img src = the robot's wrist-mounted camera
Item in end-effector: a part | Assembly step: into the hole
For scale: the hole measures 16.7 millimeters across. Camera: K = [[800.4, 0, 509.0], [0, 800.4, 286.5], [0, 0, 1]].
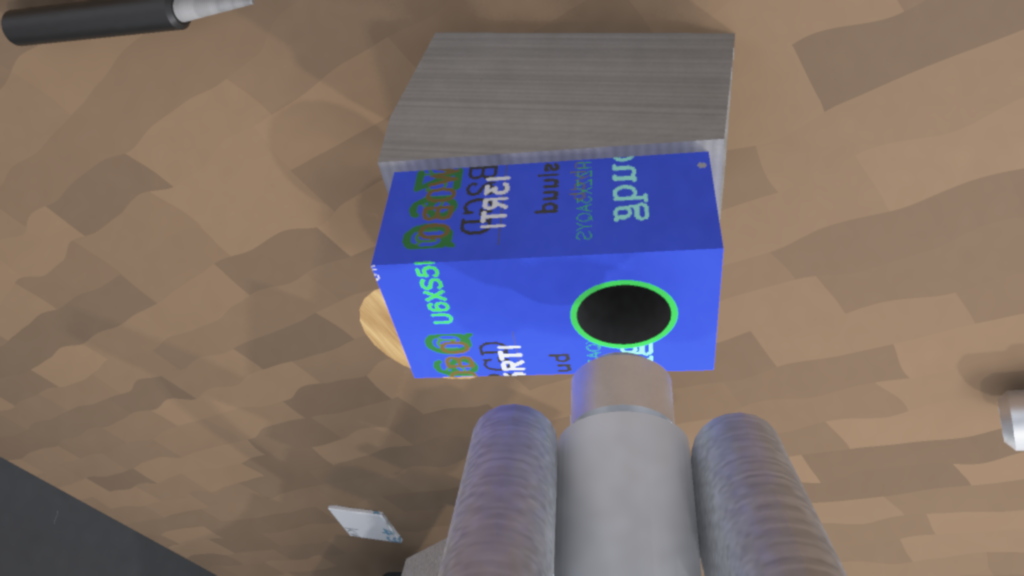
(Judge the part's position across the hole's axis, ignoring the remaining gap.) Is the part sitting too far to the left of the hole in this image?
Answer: Yes

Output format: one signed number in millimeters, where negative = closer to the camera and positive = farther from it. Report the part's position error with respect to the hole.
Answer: -2

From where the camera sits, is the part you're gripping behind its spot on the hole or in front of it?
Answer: In front

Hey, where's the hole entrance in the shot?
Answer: x=623, y=315

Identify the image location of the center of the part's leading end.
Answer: x=620, y=372

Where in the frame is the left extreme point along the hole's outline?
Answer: x=576, y=317

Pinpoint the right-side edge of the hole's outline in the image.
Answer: x=671, y=314

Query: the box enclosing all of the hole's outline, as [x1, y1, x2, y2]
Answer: [576, 284, 671, 344]

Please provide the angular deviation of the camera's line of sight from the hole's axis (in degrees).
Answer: 50°

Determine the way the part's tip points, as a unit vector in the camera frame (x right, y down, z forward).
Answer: [0.07, -0.75, 0.66]

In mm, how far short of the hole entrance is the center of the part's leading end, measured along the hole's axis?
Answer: 14 mm

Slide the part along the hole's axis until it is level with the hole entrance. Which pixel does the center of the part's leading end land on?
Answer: x=618, y=308

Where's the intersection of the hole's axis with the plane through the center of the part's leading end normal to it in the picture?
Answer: x=625, y=379

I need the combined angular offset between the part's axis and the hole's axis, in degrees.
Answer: 0°
